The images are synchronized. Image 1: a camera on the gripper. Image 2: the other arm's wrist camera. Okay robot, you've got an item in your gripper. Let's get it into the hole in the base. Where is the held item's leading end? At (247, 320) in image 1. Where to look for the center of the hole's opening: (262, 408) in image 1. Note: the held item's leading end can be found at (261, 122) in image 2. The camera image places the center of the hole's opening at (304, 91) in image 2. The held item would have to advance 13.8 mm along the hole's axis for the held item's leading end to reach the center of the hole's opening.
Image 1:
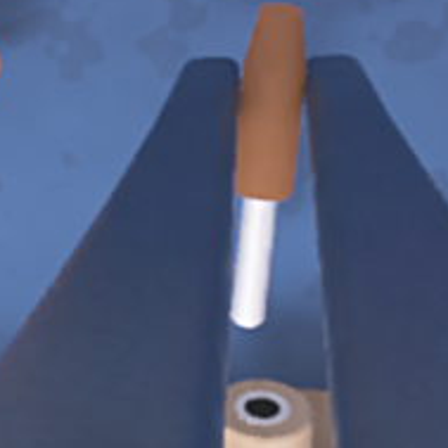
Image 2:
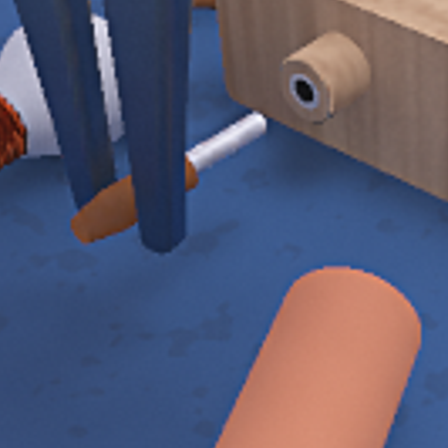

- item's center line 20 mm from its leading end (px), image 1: (263, 172)
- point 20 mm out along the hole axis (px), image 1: (269, 268)
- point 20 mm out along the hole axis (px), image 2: (226, 142)
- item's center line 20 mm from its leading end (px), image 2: (174, 174)
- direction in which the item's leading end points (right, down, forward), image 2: [0.68, -0.51, 0.53]
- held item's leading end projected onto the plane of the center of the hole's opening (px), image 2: (314, 86)
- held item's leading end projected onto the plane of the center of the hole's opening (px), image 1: (243, 416)

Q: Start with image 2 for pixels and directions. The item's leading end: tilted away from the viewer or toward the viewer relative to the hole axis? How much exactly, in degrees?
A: 2 degrees toward

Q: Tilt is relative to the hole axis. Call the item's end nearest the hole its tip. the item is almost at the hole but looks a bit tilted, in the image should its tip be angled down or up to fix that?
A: its tip should be angled up.

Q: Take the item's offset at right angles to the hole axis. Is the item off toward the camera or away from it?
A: toward

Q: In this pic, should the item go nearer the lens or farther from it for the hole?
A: Farther

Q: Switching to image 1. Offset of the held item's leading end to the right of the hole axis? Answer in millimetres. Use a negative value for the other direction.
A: -2.4

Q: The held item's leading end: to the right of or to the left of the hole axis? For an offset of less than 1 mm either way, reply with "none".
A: left

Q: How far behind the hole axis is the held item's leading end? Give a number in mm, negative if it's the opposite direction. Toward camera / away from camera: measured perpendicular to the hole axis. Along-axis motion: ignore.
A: -2.0

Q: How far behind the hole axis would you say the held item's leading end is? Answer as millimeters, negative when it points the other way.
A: -2.0
